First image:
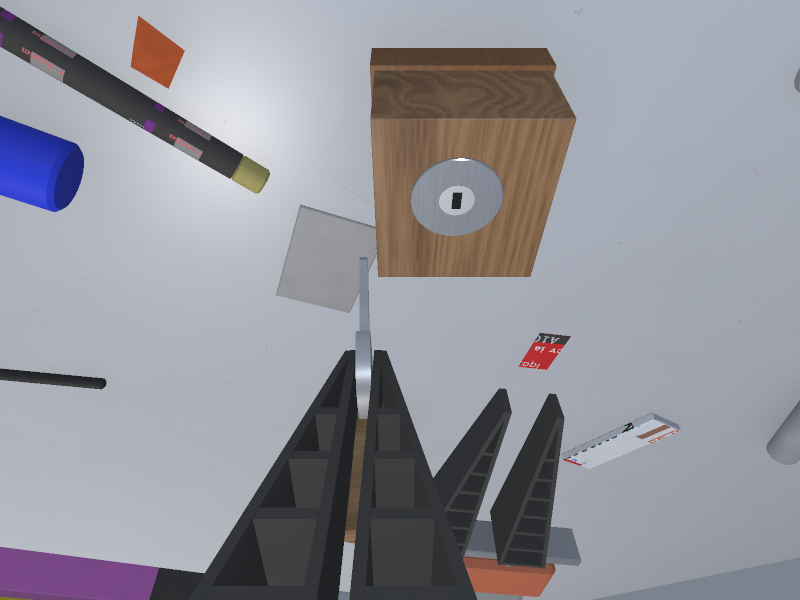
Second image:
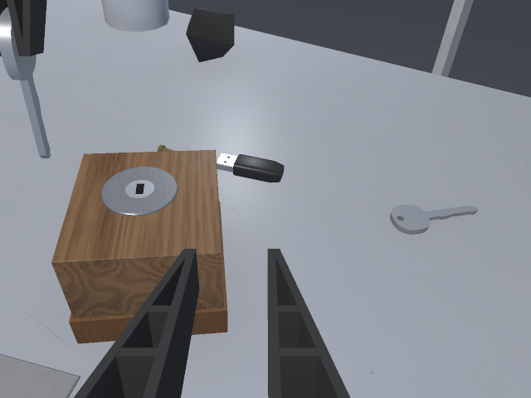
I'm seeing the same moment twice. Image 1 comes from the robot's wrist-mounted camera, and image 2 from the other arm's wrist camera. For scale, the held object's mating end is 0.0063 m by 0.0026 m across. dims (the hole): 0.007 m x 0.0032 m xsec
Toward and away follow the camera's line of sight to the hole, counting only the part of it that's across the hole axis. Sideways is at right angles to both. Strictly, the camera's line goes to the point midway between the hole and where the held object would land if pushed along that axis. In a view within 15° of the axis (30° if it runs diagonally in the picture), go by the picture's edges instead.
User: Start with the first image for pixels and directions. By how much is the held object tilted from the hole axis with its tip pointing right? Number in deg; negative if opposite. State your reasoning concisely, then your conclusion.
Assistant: Tip at [363, 259]
50 mm back along its center line: [365, 394]
If it were straight, that would be at [353, 396]
The difference has a component of 12.4 px right
At about 4.02 px/mm, that's 12.4 / 4.02 = 3.1 mm
Its tail end leans asin(3.1 / 50) = 4° that way, so its tip points left
Answer: -4
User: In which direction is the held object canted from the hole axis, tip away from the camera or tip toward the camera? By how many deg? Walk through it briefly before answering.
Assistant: Tip at [363, 259]
50 mm back along its center line: [365, 394]
If it were straight, that would be at [353, 396]
The difference has a component of 0.6 px toward the camera
At about 2.14 px/mm, that's 0.6 / 2.14 = 0.3 mm
Its tail end leans asin(0.3 / 50) = 0° that way
Answer: 0 deg
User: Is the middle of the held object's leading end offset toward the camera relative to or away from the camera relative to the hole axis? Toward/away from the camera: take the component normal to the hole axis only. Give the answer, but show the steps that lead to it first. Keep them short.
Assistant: The first image: tip at [363, 259], hole at [456, 200]
The second image: tip at [46, 156], hole at [139, 188]
Let g be the gap along the axis, d the offset away from the first image's camera, and s the offset to the right in the first image
s ≈ -31.4 mm
In the first image it looks 13.3 mm out along the axis: 0.59 g + 0.8 d + 0.13 s = 13.3
In the second image it looks 17.5 mm out along the axis: 0.77 g - 0.63 d - 0.09 s = 17.5
Solving: g = 23.0 mm, d = 4.8 mm
Answer: away
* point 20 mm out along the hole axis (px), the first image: [462, 238]
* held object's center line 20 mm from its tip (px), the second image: [34, 110]
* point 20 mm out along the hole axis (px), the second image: [133, 150]
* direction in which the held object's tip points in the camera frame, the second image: [-0.11, 0.75, 0.65]
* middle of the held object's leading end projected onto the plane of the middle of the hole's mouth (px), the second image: [61, 201]
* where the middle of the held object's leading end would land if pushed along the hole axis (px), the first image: [367, 215]
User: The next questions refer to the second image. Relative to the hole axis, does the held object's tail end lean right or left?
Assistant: right
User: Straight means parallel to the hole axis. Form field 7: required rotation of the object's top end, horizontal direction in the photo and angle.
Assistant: Left, 4°
